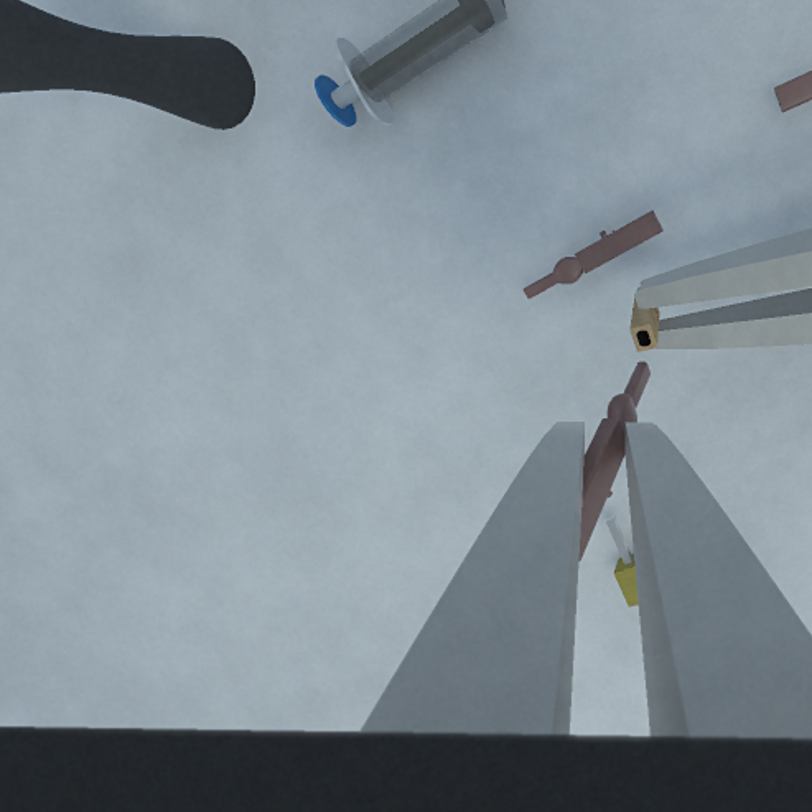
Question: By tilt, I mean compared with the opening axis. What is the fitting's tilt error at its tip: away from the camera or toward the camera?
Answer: The tip is off by 6° toward the camera.
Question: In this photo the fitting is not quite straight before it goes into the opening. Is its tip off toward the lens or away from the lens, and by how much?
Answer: Toward the lens, 6°
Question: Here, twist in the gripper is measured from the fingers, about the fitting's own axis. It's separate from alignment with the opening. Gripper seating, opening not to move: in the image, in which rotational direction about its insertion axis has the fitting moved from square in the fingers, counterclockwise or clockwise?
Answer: Counterclockwise
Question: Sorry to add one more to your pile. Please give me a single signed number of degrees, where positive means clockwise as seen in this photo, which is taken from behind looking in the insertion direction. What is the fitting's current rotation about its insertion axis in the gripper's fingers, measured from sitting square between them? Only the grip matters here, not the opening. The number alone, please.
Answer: -20
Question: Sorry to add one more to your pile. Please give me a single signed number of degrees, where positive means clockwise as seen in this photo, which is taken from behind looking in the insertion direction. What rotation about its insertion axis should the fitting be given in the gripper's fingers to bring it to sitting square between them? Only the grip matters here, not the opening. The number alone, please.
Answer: 20
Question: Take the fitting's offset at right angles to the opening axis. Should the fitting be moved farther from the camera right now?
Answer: Yes
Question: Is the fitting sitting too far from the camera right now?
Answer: No
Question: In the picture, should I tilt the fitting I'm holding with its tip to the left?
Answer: Yes
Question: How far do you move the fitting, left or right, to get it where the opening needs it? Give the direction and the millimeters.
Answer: 1.0 mm left
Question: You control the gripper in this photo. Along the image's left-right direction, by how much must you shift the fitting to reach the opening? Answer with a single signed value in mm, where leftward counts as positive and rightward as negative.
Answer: +1.0 mm
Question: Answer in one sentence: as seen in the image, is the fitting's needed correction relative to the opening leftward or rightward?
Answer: Its needed correction is leftward.
